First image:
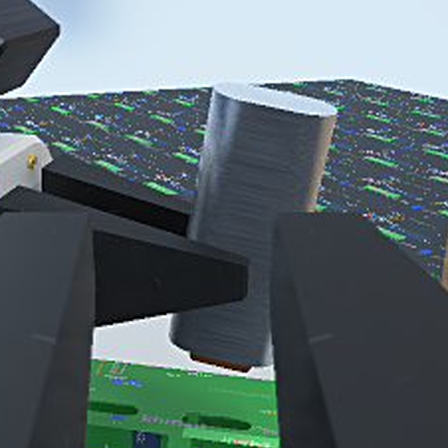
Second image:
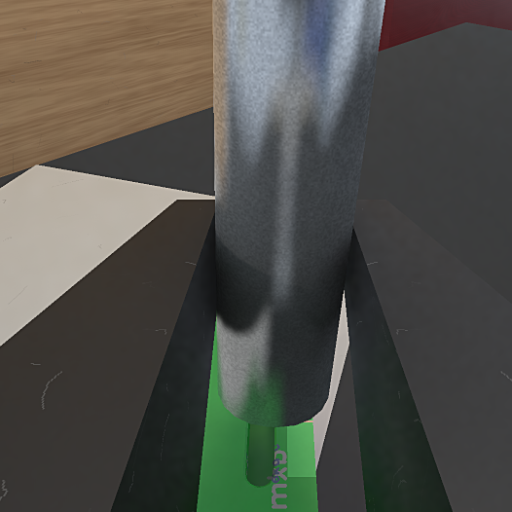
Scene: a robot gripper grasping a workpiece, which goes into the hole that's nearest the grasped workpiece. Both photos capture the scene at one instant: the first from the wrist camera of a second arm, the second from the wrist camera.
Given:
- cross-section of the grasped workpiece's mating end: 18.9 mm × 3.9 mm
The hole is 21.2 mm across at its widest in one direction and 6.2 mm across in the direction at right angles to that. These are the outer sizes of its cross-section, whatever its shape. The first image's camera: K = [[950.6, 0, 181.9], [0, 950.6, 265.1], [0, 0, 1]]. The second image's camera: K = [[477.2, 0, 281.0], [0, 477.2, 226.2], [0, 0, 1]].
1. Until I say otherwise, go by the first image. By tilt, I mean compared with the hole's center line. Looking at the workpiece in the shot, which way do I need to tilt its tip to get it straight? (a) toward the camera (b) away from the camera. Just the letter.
a
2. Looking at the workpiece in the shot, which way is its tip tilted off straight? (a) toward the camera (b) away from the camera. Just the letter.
b
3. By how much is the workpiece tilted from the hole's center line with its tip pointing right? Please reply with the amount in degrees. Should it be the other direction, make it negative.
-7
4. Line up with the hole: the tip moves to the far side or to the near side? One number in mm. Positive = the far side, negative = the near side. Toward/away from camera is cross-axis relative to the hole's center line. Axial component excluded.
3
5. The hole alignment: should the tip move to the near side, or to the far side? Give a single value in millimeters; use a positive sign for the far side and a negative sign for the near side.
3
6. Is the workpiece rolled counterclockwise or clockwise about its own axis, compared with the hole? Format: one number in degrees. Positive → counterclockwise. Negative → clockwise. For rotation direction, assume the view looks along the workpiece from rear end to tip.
0
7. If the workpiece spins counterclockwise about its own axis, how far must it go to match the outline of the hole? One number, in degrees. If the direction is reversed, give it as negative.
0
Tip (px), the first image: [219, 364]
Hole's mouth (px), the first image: [216, 421]
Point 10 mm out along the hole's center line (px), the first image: [218, 392]
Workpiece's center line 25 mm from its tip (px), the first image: [235, 288]
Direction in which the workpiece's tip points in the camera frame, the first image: [-0.17, 0.90, 0.40]
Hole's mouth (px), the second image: [260, 437]
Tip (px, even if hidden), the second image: [272, 380]
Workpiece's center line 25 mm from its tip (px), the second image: [278, 276]
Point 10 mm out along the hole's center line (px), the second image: [259, 411]
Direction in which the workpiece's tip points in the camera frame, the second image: [-0.05, 0.88, 0.47]
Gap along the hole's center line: 21 mm
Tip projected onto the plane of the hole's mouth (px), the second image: [273, 437]
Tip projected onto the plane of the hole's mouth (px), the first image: [215, 425]
